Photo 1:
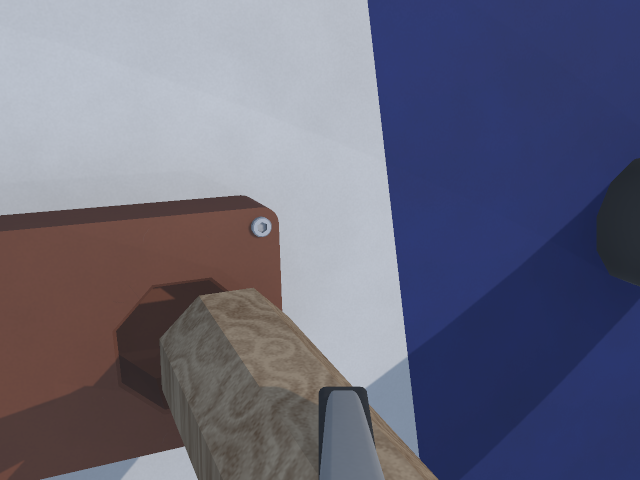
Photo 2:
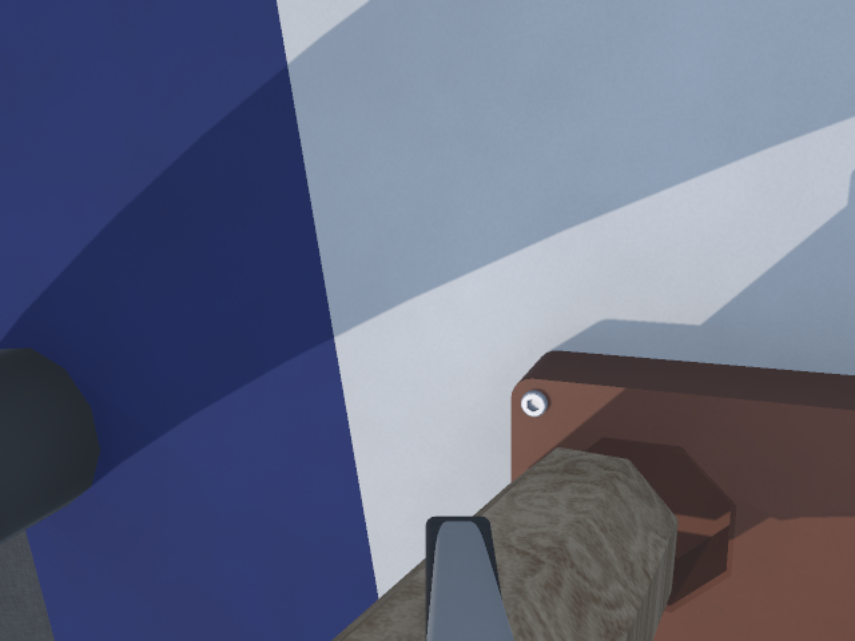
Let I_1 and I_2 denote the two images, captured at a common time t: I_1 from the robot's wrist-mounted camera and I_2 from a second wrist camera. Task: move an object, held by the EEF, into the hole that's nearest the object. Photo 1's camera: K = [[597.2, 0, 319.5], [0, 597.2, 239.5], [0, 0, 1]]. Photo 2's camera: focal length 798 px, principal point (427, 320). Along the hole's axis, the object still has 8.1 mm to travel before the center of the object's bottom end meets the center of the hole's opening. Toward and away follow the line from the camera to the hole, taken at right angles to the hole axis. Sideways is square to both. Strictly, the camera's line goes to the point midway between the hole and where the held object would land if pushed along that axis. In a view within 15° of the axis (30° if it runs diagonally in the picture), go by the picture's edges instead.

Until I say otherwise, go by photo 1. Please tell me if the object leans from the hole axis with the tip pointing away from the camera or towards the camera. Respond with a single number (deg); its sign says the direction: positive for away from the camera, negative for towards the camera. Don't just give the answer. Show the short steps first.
If it were straight, the object would be seen about 27° from end-on
It's seen about 34° from end-on
Its back end leans 34 - 27 = 7° away from the camera, so its tip points towards the camera
=> -7
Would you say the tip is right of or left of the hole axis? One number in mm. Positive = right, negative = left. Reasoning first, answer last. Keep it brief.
Tip at (227, 351), hole at (187, 346)
Gap along the axis ≈ 8.1 mm
Pushed straight in, it lands at (220, 341)
Its miss has a component of 32.1 px right
Scale that way ≈ 3.57 px/mm
Offset = 32.1 / 3.57 = 9.0 mm
=> 9.0
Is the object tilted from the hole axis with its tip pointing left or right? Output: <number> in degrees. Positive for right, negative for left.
-1
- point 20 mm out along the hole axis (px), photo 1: (200, 376)
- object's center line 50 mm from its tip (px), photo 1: (299, 464)
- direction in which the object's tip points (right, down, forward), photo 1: [-0.43, -0.31, 0.85]
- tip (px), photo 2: (586, 535)
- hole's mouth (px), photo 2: (637, 525)
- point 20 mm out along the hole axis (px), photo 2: (623, 572)
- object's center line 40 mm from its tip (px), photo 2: (526, 620)
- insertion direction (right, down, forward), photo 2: [0.37, -0.23, 0.90]
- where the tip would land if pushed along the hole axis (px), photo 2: (593, 518)
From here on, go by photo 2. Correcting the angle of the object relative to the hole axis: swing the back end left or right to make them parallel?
right
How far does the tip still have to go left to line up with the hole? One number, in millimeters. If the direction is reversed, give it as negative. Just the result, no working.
-9.3
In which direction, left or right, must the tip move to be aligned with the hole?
right
